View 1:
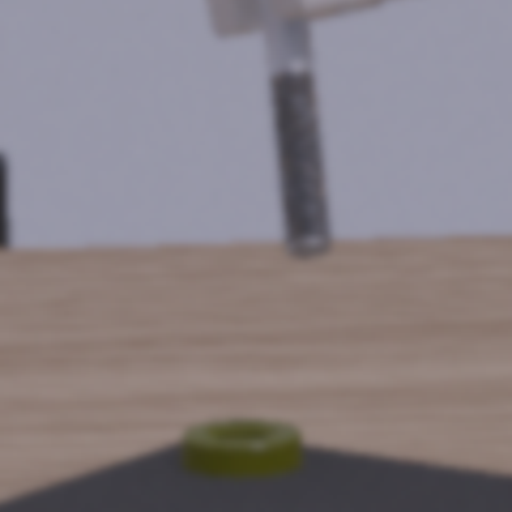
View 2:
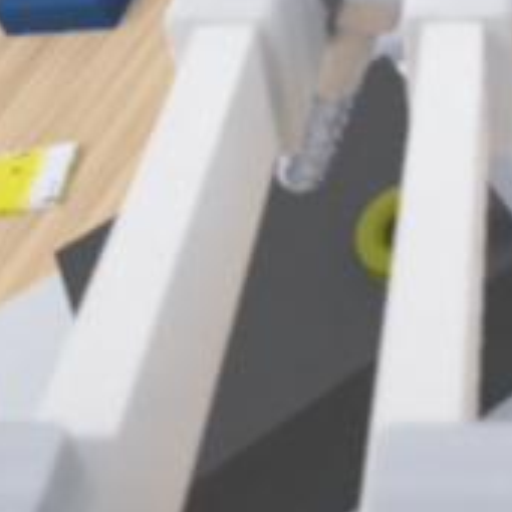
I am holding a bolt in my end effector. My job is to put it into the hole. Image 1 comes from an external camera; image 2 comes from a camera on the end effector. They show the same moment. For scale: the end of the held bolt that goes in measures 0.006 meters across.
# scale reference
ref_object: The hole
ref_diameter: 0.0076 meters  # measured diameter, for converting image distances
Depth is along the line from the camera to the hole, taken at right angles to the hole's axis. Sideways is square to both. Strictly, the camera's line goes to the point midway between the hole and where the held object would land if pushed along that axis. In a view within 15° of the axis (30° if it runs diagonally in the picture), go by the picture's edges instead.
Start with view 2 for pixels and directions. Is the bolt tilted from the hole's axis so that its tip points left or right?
Left
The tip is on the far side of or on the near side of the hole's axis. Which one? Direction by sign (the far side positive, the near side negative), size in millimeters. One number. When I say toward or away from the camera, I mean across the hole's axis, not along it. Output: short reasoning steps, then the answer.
View 2: tip at (300, 171), hole at (405, 224)
View 1: tip at (309, 250), hole at (241, 431)
Let g be the gap along the axis, d the offset away from view 2's camera, and s the offset to the right in view 2
s ≈ -9.0 mm
In view 2 it looks 12.3 mm out along the axis: 0.63 g + 0.78 d + 0.03 s = 12.3
In view 1 it looks 22.0 mm out along the axis: 0.97 g - 0.18 d + 0.14 s = 22.0
Solving: g = 23.5 mm, d = -2.8 mm
=> -2.8
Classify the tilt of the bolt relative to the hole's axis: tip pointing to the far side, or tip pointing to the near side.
Far side
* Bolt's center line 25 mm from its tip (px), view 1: (290, 66)
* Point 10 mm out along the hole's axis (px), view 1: (240, 353)
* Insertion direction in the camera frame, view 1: [0.01, 0.97, 0.24]
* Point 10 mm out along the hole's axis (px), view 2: (385, 184)
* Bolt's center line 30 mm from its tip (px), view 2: (347, 42)
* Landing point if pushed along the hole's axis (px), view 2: (357, 271)
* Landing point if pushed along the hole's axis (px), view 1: (311, 436)
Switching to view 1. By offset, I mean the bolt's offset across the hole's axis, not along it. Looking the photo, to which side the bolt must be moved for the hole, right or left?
Left
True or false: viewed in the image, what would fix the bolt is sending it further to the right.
False
